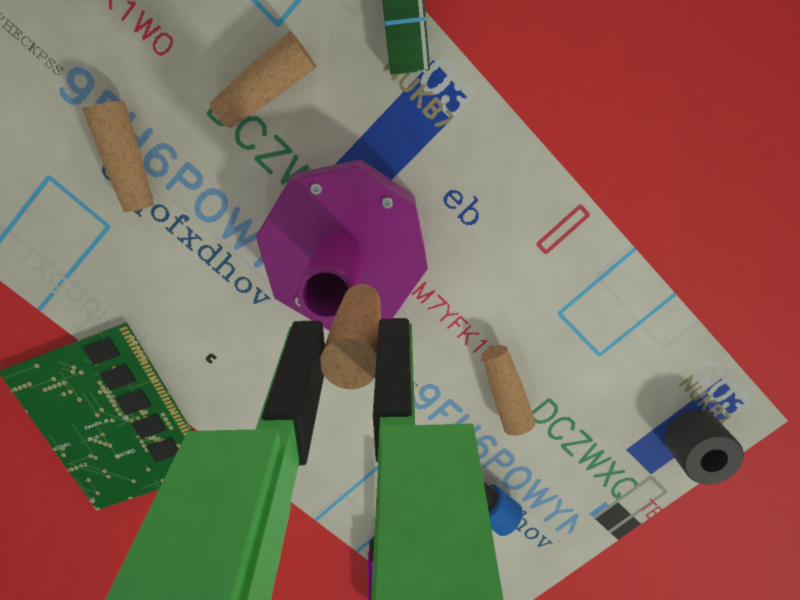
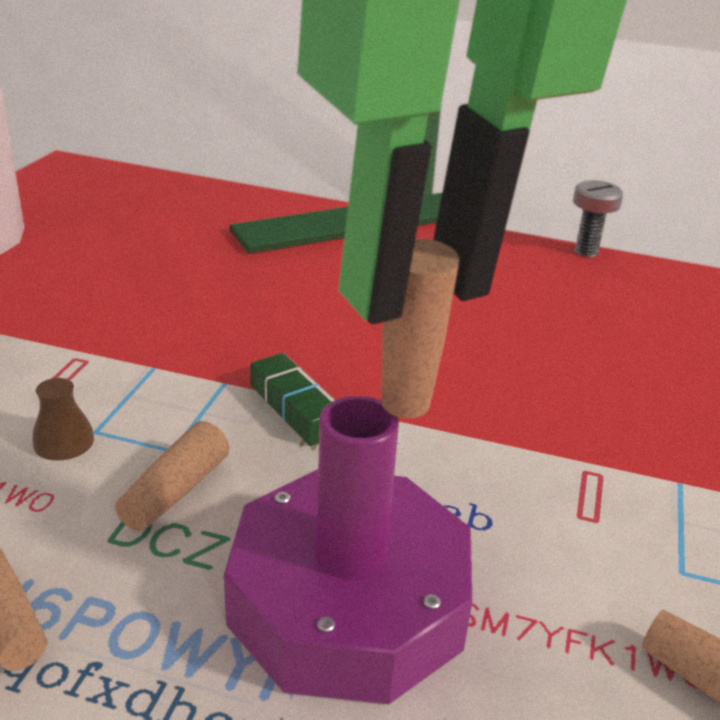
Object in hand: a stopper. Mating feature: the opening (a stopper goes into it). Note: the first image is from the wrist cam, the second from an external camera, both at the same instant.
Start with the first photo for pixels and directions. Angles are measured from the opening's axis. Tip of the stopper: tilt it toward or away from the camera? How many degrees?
Away, 4°

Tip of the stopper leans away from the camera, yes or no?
No

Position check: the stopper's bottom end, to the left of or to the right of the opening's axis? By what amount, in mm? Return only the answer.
Right, 11.6 mm

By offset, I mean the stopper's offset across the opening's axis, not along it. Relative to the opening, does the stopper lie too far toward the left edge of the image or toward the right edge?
It lies too far toward the right edge.
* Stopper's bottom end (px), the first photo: [362, 300]
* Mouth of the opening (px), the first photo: [326, 294]
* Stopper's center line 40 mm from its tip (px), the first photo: [349, 364]
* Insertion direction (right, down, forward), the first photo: [0.00, -0.36, 0.93]
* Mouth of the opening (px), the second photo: [359, 418]
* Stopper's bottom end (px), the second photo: [405, 402]
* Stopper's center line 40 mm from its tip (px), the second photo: [423, 255]
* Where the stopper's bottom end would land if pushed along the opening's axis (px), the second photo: [405, 408]
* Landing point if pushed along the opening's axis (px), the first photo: [362, 298]
